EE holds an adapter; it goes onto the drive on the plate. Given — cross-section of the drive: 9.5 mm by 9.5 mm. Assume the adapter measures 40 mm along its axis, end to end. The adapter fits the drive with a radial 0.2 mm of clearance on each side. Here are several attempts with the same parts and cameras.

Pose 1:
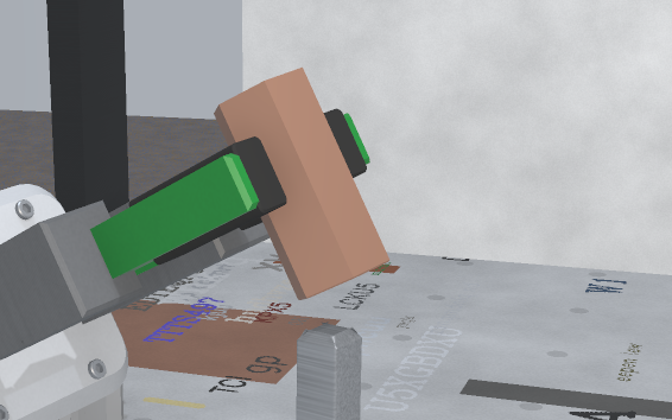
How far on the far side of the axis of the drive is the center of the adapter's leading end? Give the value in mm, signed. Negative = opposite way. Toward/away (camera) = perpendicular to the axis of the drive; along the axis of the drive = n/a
-1

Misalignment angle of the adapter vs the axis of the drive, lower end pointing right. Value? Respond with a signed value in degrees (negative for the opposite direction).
25.1

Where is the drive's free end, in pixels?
(329, 329)

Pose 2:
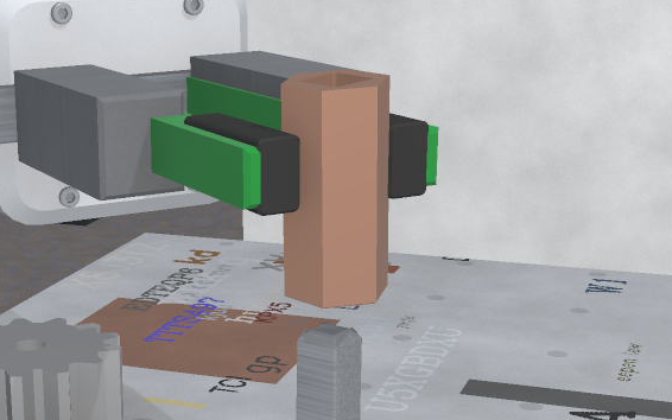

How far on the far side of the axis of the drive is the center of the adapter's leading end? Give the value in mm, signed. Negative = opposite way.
-6

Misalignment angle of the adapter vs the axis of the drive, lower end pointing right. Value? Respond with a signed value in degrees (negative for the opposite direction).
1.1

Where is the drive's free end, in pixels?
(329, 329)

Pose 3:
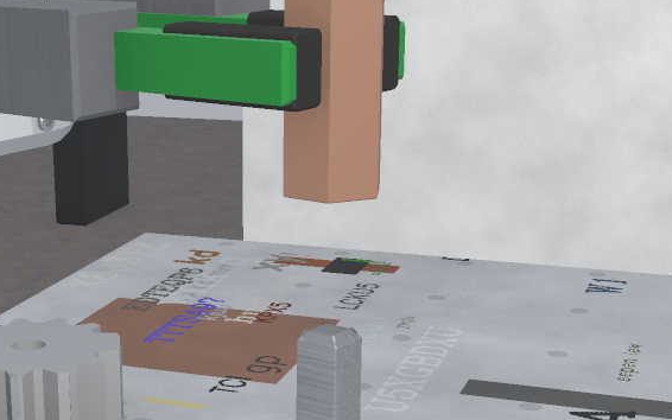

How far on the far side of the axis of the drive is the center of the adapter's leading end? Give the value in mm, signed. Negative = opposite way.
0

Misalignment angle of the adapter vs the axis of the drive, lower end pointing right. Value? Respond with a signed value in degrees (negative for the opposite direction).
0.0

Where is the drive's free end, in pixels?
(329, 329)

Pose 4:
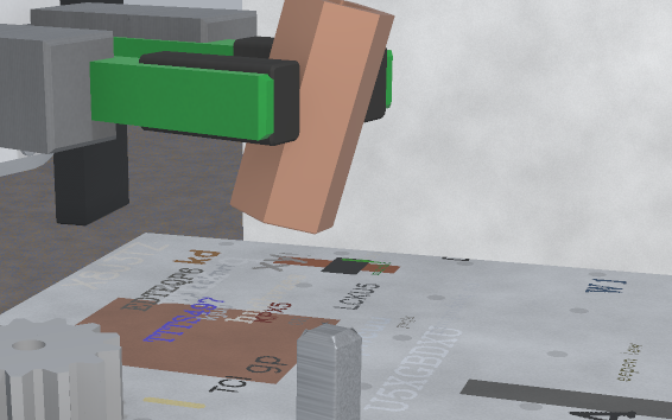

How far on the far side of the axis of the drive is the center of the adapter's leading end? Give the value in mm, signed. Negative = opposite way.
-7

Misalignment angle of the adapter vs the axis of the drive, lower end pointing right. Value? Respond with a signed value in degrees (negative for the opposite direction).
-15.1

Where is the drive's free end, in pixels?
(329, 329)

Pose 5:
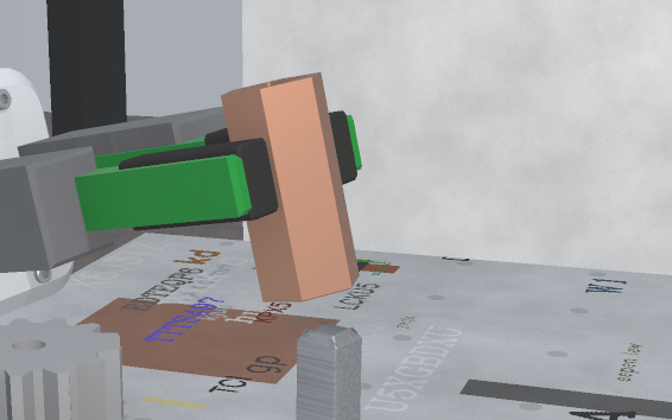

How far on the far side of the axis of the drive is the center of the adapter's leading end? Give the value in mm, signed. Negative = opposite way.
-1

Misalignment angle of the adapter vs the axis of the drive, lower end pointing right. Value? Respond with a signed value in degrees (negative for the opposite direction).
11.5

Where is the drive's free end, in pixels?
(329, 329)

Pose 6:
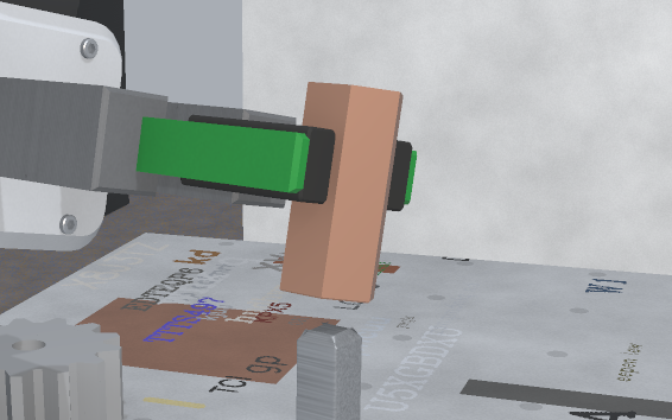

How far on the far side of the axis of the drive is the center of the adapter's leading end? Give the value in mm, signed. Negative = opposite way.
3

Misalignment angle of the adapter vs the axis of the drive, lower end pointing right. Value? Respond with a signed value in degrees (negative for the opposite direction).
-7.1

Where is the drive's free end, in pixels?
(329, 329)

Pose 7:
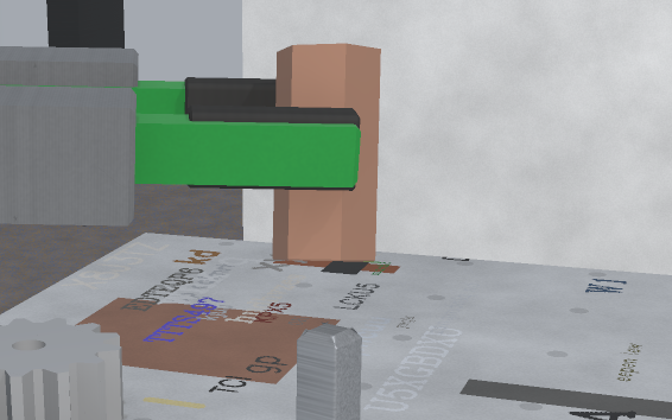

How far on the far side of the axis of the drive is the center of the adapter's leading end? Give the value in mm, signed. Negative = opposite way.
1

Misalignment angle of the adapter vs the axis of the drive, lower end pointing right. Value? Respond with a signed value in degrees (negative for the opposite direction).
-0.5

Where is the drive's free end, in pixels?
(329, 329)

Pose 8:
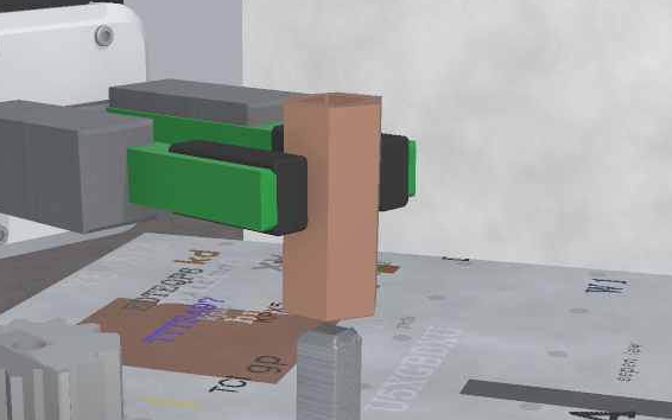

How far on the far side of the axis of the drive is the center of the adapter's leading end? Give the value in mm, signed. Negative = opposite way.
0

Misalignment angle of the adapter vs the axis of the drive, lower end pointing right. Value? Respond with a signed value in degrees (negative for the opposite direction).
-0.1

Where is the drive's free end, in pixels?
(329, 329)
